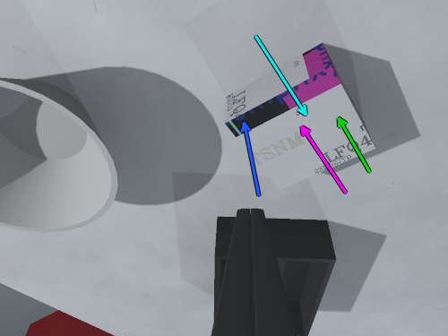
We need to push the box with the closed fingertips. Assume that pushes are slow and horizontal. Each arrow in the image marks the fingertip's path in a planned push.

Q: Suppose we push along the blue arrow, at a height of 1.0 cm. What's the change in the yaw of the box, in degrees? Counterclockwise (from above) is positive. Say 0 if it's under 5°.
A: -16
